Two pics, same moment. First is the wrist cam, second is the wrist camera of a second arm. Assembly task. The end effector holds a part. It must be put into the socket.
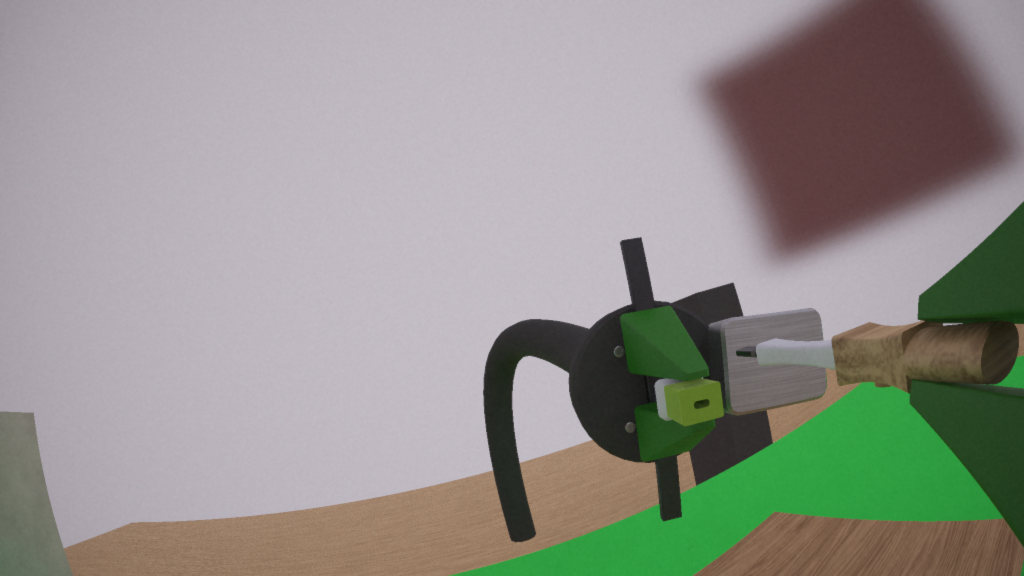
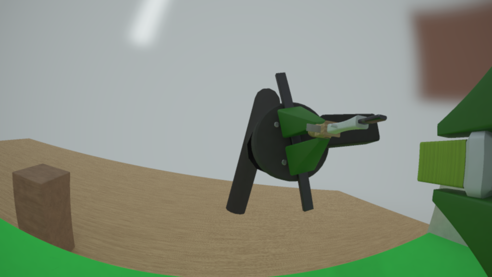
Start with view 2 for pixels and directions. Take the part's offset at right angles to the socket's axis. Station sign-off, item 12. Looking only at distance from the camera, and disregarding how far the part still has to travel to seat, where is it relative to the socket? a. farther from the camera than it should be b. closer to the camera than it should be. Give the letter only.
b

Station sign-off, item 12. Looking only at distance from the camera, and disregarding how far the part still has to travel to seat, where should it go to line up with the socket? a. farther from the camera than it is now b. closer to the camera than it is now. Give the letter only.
a

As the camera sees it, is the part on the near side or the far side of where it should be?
the near side

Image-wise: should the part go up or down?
Down
